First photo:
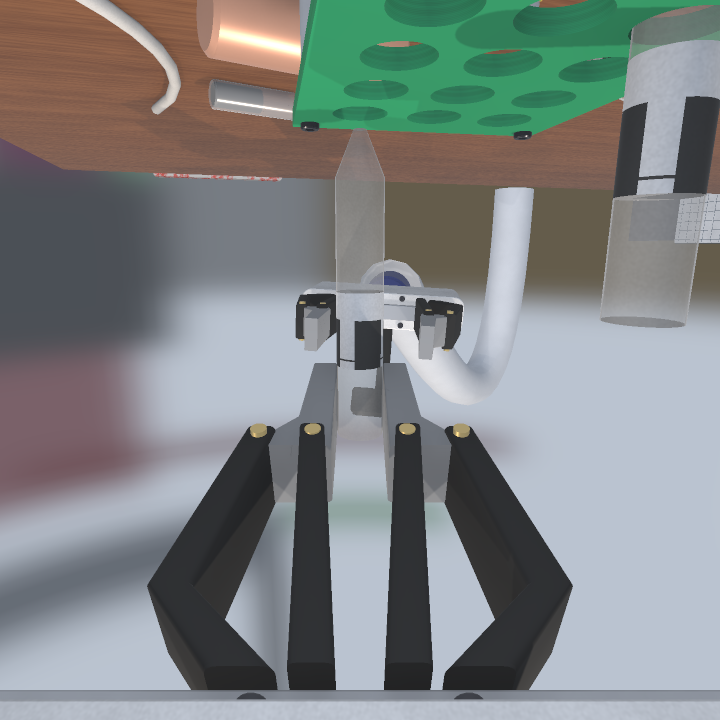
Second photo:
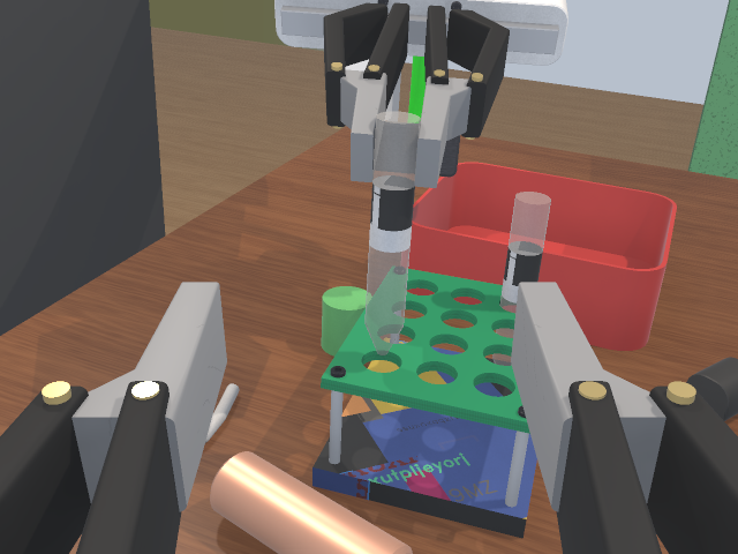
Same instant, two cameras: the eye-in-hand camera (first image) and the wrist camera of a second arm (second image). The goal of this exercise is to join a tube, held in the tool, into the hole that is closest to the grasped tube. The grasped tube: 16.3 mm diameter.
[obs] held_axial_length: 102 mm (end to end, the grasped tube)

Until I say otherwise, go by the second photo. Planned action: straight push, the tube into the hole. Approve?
Yes. It's lined up and straight, so guide it straight in.
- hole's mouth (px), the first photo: [360, 113]
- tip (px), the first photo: [359, 129]
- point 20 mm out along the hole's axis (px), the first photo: [360, 181]
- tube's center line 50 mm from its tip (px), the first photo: [359, 288]
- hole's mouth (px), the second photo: [381, 361]
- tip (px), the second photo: [382, 352]
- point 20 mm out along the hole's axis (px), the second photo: [384, 320]
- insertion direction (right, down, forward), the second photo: [-0.05, 0.89, 0.45]
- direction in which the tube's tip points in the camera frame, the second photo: [-0.05, 0.89, 0.45]
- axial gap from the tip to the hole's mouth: 4.4 mm
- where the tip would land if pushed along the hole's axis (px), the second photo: [381, 361]
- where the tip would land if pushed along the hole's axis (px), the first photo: [359, 114]
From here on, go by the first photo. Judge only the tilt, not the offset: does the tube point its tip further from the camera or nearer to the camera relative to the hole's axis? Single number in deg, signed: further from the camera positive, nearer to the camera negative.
0
